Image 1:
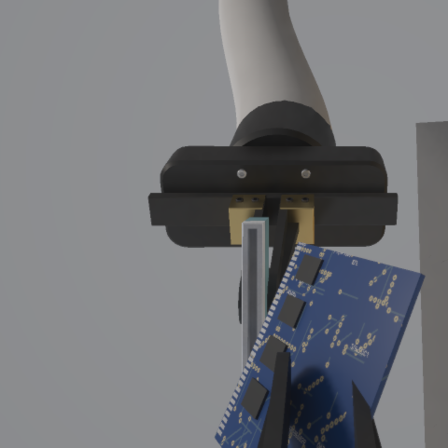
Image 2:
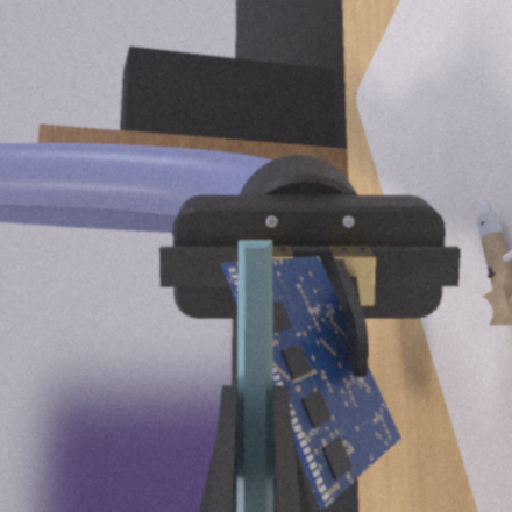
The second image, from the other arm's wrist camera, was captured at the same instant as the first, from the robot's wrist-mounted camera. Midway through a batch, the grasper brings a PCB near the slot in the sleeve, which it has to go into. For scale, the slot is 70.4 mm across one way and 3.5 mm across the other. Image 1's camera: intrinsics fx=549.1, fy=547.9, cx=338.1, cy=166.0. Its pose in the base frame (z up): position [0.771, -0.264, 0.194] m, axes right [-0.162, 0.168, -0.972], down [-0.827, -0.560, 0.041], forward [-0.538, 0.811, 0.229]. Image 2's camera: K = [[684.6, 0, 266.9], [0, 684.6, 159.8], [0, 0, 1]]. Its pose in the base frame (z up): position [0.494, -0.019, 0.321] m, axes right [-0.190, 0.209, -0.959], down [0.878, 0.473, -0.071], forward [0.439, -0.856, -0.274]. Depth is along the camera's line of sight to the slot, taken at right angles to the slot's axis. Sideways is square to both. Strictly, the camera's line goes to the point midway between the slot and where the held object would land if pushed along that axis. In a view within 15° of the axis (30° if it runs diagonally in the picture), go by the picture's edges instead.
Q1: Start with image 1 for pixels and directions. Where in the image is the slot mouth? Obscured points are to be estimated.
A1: (252, 325)
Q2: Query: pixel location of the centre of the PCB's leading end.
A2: (260, 336)
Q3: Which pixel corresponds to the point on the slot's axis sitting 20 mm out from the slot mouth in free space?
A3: (244, 343)
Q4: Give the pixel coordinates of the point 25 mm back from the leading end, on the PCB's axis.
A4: (291, 357)
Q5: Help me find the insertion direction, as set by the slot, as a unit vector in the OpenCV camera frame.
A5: [-0.03, 0.01, 1.00]
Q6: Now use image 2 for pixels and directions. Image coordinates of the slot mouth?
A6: (255, 389)
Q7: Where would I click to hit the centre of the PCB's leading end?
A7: (270, 379)
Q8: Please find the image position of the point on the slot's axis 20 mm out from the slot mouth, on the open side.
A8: (255, 373)
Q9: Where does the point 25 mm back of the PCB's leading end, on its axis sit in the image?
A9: (307, 364)
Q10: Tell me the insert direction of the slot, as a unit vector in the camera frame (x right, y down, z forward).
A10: [0.02, -0.11, -0.99]
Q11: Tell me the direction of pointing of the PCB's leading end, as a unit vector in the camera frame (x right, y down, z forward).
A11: [-0.46, -0.10, -0.88]
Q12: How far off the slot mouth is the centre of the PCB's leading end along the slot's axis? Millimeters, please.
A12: 12.4 mm
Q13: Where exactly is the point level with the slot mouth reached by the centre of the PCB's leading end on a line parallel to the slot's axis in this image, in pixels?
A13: (271, 389)
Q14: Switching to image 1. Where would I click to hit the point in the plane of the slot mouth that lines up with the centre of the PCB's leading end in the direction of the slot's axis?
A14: (263, 325)
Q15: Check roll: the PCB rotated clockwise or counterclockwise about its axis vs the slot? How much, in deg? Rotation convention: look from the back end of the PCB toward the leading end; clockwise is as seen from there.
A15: 26 degrees clockwise
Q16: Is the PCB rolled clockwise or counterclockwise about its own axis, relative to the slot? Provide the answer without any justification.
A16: Clockwise
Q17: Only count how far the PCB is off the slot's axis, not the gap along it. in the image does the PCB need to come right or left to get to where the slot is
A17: left
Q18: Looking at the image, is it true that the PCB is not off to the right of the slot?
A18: No
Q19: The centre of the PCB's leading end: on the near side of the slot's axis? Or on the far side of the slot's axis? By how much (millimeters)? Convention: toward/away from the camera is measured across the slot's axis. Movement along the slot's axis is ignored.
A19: 1.5 mm to the near side
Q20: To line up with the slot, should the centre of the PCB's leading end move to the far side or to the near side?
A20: Far side
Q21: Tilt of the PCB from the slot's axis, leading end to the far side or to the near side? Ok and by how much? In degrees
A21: 11 degrees to the far side
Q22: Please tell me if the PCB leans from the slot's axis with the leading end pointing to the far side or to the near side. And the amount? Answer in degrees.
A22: 11 degrees to the far side
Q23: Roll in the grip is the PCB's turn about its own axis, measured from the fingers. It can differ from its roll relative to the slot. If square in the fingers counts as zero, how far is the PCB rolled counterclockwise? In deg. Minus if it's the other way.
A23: -26
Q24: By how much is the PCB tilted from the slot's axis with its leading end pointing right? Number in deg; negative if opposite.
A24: -26
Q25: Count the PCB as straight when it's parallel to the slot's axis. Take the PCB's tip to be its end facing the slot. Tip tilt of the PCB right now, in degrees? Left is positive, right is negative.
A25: +26°
